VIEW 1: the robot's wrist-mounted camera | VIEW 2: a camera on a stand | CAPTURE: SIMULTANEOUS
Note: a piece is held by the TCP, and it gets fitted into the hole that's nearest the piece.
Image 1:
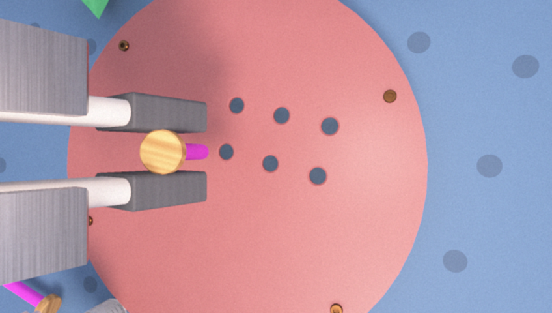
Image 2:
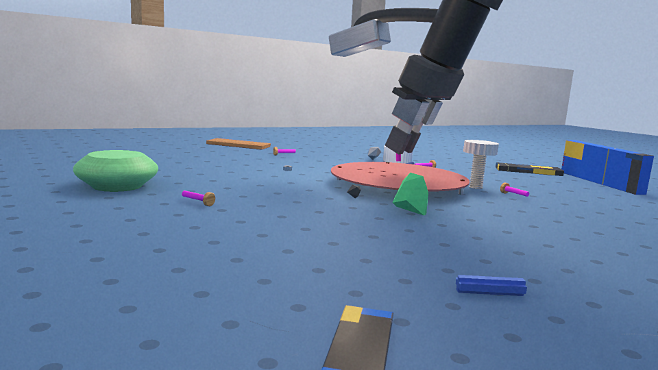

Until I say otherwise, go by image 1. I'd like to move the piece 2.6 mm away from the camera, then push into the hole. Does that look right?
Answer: No. That move goes the wrong way. Tilt the piece's tail end 7 degrees away from the camera, pivoting on its tip. Shift the piece 2.6 mm toward the camera. Then slide it straight in.
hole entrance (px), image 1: (225, 151)
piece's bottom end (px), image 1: (201, 151)
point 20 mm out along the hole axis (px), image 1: (201, 151)
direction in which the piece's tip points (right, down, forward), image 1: [0.14, 0.00, 0.99]
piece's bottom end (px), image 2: (398, 161)
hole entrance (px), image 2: (395, 174)
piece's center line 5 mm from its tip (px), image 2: (398, 156)
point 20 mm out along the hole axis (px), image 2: (396, 156)
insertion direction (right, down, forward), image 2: [-0.06, 0.98, 0.21]
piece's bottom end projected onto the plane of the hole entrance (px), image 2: (397, 174)
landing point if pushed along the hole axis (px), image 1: (219, 152)
